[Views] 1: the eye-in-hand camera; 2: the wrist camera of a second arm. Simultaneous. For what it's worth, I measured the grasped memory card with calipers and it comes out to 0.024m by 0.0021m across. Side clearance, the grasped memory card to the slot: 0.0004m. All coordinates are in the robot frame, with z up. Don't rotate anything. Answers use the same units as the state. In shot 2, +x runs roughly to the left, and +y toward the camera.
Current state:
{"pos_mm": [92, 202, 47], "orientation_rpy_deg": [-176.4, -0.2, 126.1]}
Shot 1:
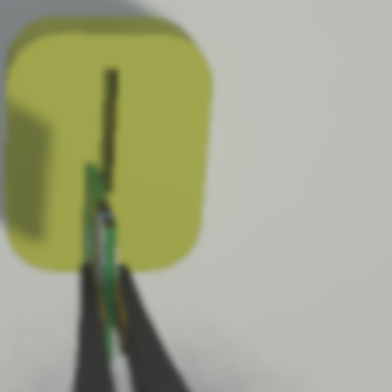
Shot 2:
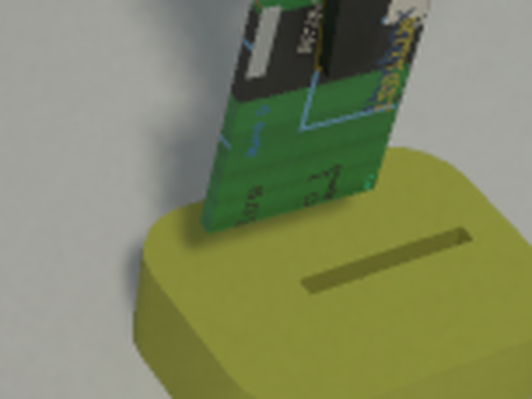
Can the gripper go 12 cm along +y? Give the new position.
[92, 322, 47]
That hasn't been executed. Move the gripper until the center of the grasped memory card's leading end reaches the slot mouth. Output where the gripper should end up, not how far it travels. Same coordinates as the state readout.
[78, 197, 37]
